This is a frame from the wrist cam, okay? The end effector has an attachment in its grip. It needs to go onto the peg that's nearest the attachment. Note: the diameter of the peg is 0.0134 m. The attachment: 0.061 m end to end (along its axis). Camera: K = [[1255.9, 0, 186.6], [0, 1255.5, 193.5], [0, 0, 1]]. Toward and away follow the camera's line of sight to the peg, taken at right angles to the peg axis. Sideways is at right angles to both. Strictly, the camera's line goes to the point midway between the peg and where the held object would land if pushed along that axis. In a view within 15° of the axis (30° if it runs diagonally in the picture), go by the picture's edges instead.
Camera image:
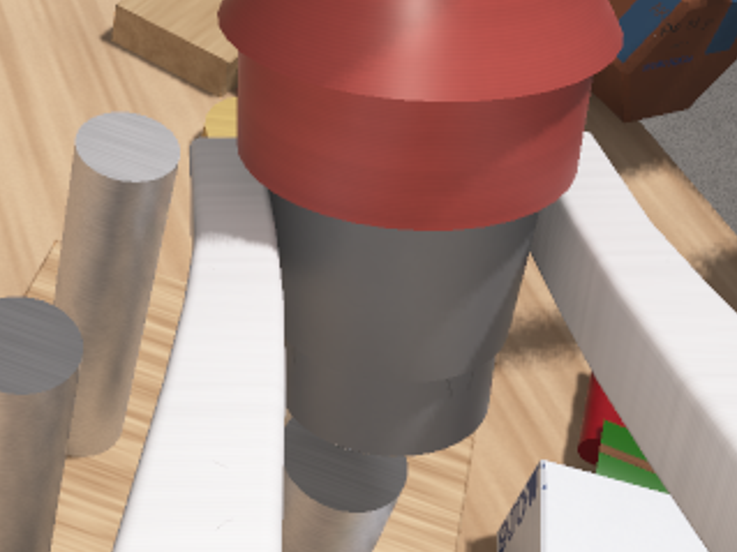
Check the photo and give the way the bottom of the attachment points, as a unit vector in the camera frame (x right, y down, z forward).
[0.01, 0.87, 0.49]
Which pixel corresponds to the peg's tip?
(343, 455)
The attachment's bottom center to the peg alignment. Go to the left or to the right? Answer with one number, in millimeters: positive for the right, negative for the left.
-1
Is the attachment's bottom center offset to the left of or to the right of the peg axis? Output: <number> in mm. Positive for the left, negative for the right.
-1
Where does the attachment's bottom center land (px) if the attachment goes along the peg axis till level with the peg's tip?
(361, 439)
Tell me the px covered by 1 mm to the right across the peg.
9.9
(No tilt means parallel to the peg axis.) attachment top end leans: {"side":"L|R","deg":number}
{"side":"L","deg":13.9}
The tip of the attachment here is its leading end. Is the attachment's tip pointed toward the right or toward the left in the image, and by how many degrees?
Toward the right, 13.9°
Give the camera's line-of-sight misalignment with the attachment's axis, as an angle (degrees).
52.3 deg
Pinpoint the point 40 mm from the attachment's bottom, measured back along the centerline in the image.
(416, 10)
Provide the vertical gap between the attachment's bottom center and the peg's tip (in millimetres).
8 mm
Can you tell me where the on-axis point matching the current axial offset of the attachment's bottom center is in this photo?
(364, 405)
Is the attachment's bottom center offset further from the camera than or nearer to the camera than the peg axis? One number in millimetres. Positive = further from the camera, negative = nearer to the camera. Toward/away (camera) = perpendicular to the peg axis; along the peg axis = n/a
3
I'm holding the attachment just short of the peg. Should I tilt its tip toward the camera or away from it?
Away from the camera.
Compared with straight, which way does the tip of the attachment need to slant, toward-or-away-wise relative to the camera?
Away from the camera
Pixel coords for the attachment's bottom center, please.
(382, 388)
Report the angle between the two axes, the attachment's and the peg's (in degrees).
16.3 deg
